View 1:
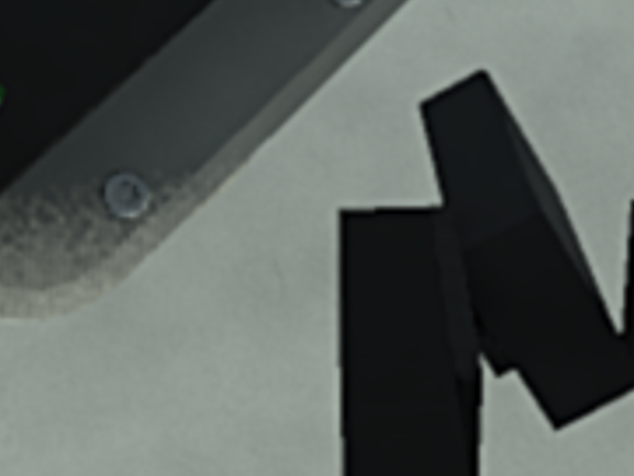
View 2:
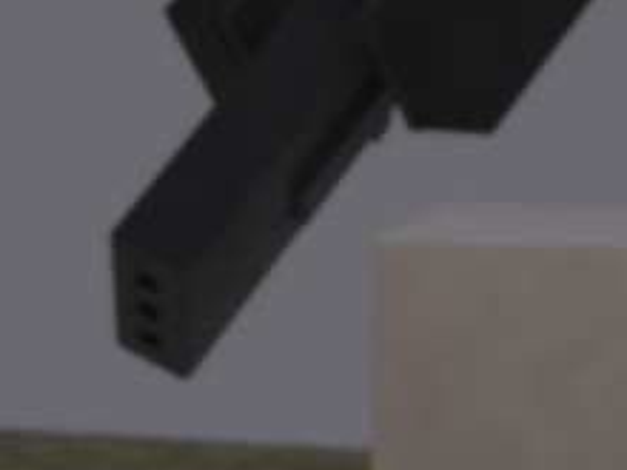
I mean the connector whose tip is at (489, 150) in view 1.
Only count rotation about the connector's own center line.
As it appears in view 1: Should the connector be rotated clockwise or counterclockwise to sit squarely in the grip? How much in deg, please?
clockwise, 30 deg
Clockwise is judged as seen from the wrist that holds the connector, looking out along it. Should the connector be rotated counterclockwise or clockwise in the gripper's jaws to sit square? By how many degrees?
clockwise, 30 deg
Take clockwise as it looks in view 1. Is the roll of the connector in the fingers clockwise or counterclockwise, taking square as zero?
counterclockwise
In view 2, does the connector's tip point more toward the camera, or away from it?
toward
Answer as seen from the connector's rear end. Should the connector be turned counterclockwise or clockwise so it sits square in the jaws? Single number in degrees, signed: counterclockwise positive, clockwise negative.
-30
